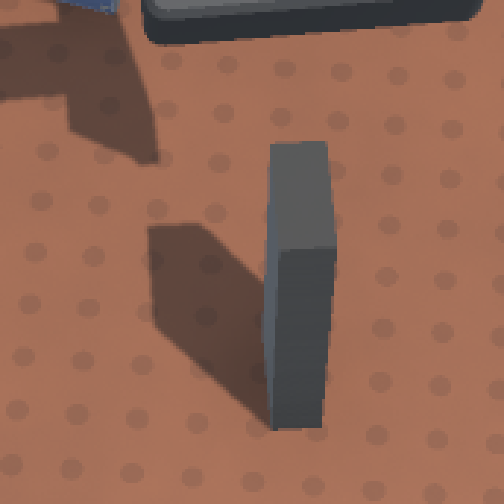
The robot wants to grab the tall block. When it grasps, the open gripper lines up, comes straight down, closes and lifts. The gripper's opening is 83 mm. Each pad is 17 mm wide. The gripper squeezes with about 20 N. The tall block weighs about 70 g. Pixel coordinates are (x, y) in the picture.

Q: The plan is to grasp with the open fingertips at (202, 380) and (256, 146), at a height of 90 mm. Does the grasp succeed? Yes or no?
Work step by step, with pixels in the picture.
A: Way in: clear.
The fingers overlap it by 34 mm from their tips.
They only catch its edge, so the first finger pushes it aside.
Answer: No
